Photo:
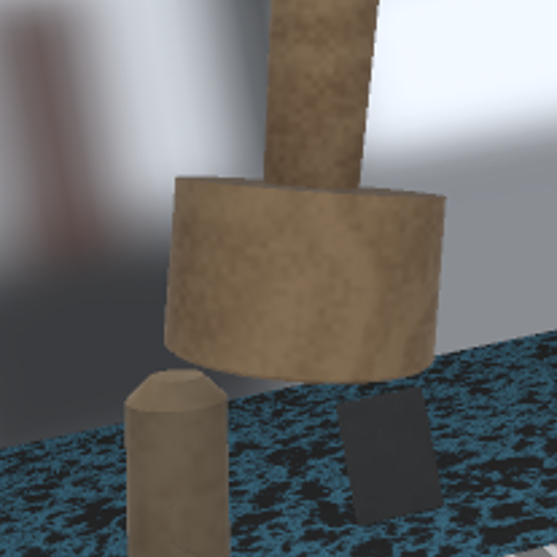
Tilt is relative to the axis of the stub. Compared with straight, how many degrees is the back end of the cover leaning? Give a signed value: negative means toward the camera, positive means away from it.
-2°
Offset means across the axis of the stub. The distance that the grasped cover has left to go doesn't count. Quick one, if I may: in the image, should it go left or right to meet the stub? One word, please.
left
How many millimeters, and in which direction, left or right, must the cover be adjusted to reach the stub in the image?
10 mm, left
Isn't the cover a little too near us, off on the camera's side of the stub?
Yes
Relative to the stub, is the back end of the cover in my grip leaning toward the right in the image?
Yes
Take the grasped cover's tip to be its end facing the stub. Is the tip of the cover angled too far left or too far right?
Too far left
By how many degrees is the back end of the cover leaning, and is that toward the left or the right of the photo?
5°, toward the right.
